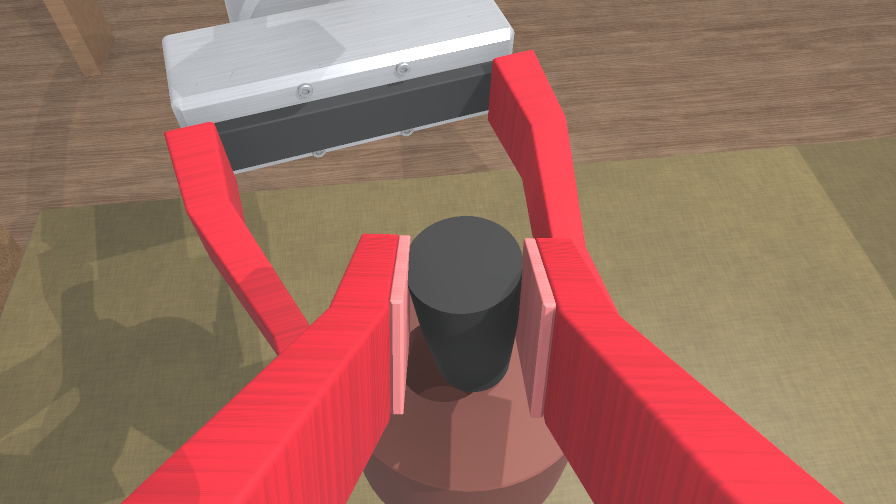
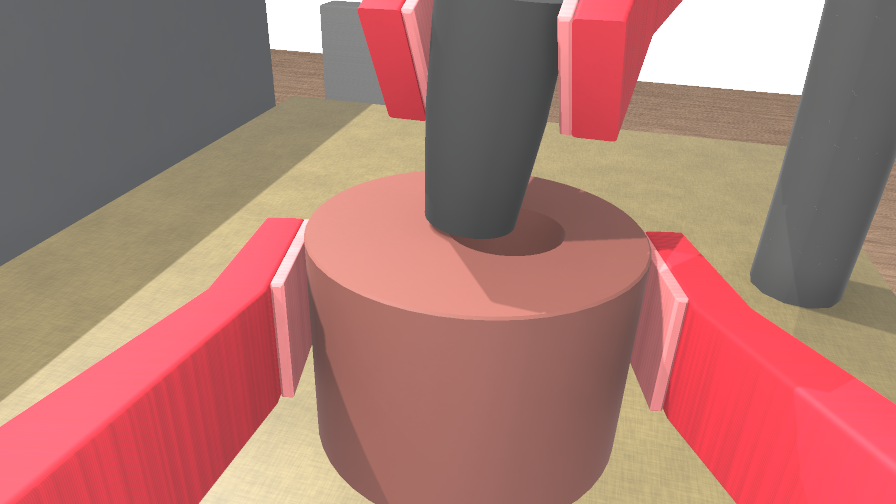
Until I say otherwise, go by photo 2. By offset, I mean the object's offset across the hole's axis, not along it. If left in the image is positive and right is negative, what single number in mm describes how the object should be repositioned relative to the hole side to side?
-6.9 mm
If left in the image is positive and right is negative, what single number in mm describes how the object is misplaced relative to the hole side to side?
+6.9 mm
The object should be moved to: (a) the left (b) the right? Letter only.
b
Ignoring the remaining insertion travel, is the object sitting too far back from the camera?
Yes.
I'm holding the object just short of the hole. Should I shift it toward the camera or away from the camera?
I should shift it toward the camera.
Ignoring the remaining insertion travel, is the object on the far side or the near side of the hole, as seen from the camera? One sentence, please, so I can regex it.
It is on the far side.
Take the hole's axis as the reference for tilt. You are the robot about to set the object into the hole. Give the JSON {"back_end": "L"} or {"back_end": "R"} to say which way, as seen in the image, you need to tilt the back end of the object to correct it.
{"back_end": "L"}
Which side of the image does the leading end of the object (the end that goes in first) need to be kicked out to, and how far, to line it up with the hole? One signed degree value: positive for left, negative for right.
-5°
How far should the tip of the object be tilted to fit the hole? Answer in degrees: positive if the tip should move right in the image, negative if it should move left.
+5°
